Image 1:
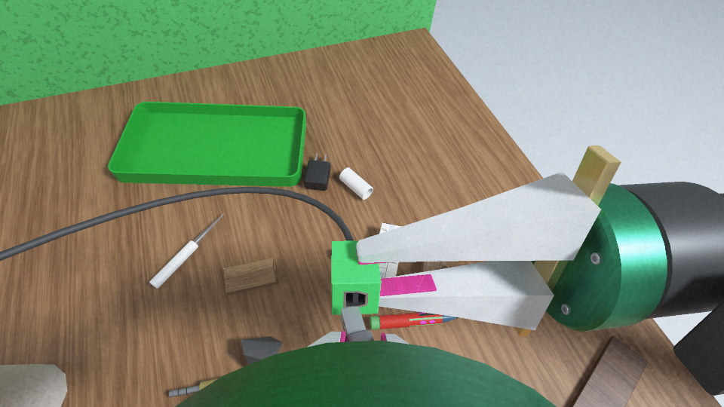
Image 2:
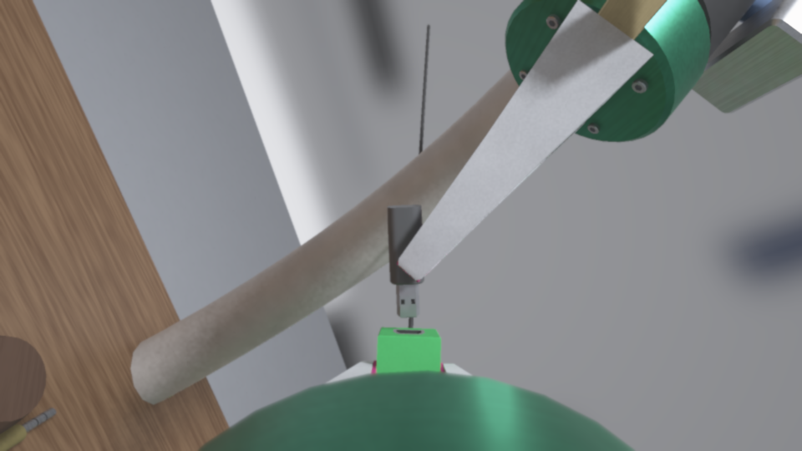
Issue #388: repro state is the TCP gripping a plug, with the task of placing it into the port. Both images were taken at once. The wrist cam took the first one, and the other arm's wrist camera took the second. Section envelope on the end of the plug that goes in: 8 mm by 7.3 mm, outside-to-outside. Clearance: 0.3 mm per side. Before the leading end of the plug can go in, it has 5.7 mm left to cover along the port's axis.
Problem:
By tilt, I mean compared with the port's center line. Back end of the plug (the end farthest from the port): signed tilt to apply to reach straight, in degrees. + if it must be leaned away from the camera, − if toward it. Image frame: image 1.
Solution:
-5°
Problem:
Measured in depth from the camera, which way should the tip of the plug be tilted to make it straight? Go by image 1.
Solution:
Away from the camera
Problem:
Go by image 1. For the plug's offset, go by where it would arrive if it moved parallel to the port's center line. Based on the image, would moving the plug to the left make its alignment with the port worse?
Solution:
Yes
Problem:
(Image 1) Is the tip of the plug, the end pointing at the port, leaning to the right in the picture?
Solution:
No
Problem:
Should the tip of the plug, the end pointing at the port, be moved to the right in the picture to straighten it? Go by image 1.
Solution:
Yes
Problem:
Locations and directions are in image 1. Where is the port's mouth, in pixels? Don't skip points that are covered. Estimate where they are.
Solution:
x=355, y=299
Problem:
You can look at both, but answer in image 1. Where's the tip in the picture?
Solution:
x=349, y=311
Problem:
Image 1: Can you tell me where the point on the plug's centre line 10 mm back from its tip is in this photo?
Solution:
x=356, y=334
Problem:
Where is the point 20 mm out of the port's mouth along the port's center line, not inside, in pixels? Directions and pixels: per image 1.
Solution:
x=358, y=343
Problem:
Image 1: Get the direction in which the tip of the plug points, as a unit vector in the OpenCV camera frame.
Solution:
[-0.28, -0.65, 0.70]
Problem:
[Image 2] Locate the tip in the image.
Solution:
x=408, y=314
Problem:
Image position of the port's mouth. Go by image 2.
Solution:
x=409, y=331
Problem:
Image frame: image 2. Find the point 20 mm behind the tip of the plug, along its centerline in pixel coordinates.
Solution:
x=406, y=258
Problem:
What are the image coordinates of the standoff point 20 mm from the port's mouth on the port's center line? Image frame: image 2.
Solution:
x=410, y=273
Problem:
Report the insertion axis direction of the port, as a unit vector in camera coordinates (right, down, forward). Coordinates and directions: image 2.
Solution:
[-0.03, 0.99, -0.10]
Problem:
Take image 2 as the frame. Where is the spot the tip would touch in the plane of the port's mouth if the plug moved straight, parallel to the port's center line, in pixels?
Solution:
x=407, y=330
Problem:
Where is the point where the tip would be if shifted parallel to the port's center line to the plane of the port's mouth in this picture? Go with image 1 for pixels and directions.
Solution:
x=348, y=300
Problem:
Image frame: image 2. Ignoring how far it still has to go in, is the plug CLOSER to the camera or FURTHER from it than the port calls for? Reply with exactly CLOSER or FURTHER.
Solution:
FURTHER
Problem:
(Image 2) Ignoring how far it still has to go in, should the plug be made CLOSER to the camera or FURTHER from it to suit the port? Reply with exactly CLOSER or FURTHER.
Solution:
CLOSER
